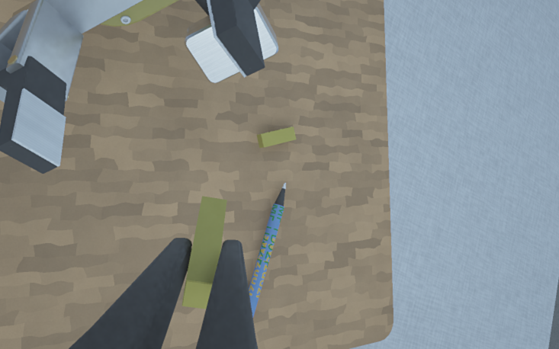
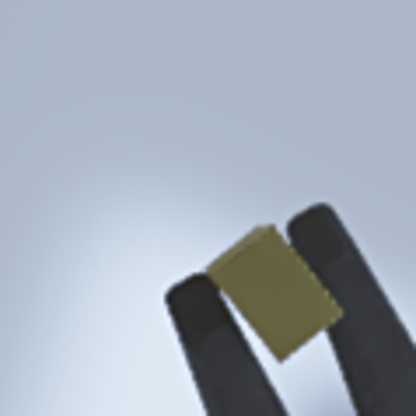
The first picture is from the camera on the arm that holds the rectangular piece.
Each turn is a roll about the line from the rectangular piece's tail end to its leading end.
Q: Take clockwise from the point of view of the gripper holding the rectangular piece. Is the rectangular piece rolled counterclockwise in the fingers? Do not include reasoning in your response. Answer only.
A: No

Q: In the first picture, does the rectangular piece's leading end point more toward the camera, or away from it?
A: Away

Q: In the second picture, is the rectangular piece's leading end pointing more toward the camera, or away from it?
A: Toward
